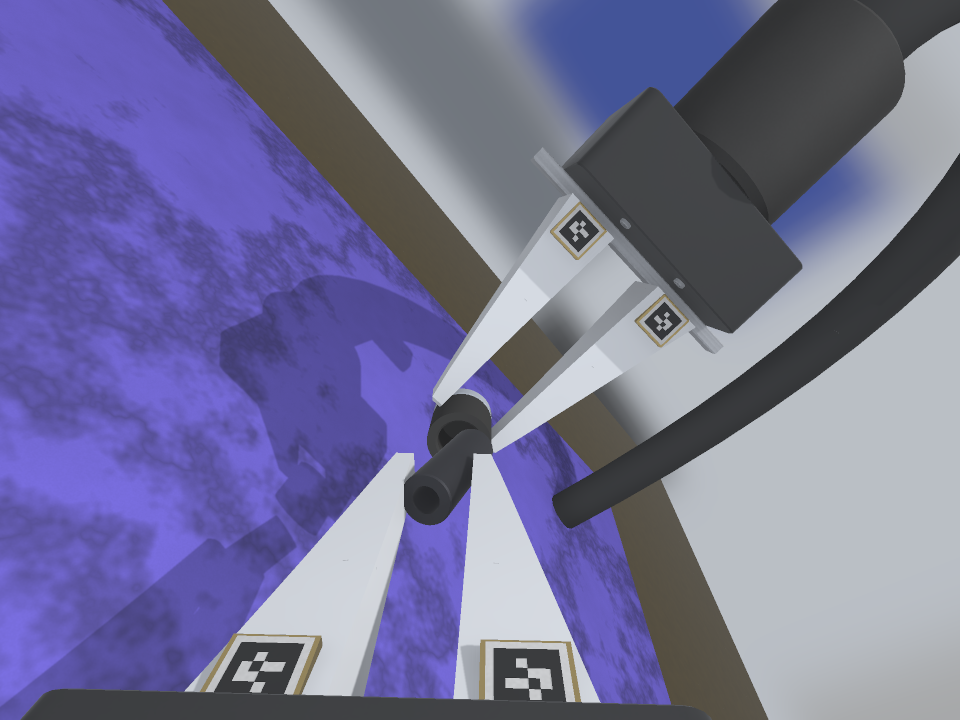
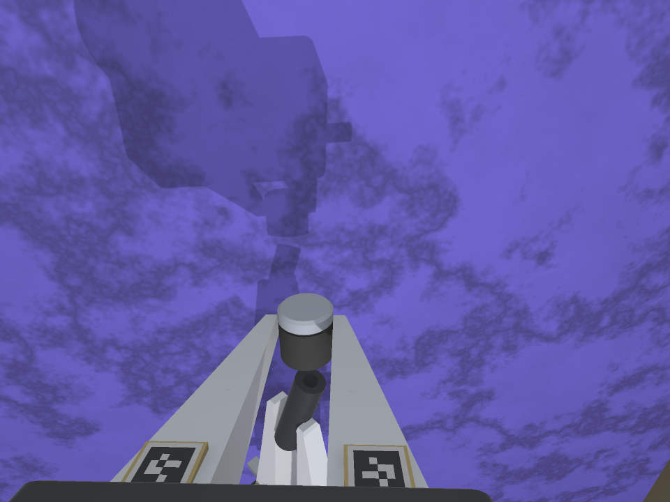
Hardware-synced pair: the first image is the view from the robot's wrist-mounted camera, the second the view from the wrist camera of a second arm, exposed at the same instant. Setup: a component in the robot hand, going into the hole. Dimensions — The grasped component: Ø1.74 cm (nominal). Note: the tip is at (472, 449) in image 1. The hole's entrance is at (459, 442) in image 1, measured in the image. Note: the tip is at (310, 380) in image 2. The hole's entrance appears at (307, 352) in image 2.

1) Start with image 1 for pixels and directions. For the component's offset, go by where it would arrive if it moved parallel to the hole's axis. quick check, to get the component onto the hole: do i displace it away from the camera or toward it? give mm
away from the camera, 4.4 mm
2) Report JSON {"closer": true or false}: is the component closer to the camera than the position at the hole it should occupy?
{"closer": true}
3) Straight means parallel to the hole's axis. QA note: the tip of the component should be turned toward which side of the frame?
Left
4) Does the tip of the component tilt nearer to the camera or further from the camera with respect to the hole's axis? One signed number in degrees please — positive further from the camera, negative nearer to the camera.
8
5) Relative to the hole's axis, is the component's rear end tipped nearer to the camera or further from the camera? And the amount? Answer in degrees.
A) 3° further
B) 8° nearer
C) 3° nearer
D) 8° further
B
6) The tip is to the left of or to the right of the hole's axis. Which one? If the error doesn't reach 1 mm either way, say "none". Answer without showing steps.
right
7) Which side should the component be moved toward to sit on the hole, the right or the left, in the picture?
left
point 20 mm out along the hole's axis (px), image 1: (455, 465)
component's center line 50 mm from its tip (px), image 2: (289, 435)
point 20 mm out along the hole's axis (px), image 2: (308, 379)
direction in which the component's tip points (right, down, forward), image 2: [0.29, -0.83, -0.47]
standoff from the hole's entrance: 13.4 mm
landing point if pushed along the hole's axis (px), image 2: (309, 361)
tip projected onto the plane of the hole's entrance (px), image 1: (473, 434)
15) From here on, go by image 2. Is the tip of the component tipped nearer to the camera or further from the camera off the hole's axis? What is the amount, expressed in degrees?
nearer, 5°
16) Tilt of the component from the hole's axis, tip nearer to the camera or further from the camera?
nearer
